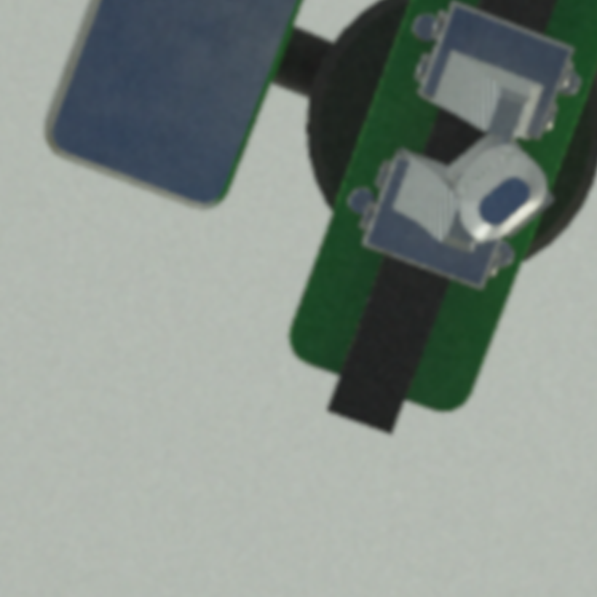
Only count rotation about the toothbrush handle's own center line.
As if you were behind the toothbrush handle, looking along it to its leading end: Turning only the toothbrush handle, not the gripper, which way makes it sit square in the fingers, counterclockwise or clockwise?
clockwise
